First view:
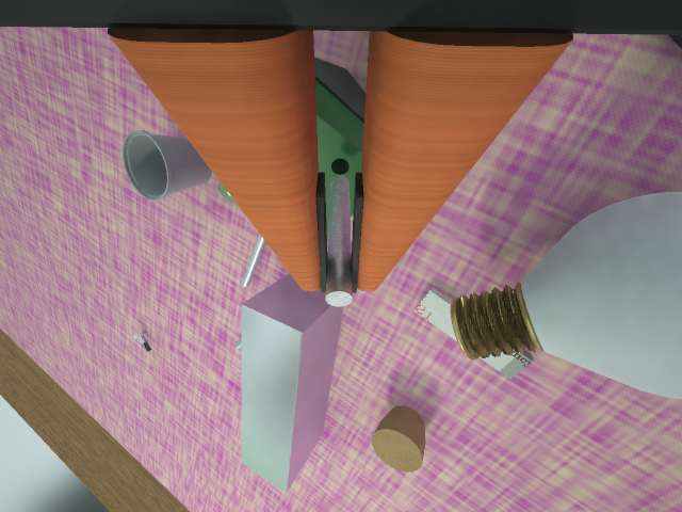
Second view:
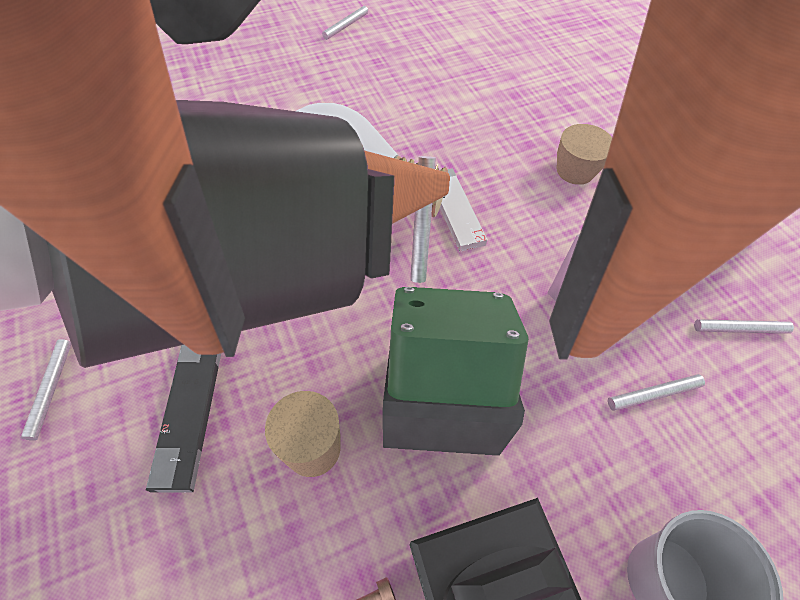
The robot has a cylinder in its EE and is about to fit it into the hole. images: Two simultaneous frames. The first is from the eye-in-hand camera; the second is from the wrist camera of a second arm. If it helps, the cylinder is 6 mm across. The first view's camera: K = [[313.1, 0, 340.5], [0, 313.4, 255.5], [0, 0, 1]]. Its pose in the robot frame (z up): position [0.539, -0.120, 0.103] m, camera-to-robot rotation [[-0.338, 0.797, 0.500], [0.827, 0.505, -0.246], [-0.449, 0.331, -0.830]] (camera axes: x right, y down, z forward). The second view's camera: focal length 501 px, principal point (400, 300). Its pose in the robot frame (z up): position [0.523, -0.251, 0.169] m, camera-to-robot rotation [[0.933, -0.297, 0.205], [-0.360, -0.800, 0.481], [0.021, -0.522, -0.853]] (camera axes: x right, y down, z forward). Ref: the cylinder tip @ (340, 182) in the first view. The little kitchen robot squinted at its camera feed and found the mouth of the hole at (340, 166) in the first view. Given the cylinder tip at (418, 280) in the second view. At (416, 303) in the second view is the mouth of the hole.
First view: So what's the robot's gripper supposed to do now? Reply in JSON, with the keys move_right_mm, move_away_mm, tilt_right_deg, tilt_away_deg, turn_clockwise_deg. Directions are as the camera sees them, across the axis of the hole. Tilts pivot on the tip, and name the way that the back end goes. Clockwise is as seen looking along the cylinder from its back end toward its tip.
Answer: {"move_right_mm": 0.0, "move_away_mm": 0.1, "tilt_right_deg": 0, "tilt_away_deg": 0, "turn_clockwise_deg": 0}
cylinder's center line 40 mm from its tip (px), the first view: (339, 282)
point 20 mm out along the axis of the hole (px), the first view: (339, 203)
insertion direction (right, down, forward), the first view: [0.01, -0.73, 0.68]
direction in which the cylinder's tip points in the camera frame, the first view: [0.00, -0.74, 0.68]
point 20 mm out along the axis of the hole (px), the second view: (420, 253)
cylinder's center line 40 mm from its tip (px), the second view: (426, 171)
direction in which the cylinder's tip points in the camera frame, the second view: [-0.06, 0.92, 0.38]
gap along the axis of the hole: 9.7 mm
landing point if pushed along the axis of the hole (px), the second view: (416, 303)
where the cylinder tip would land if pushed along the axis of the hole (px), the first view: (340, 166)
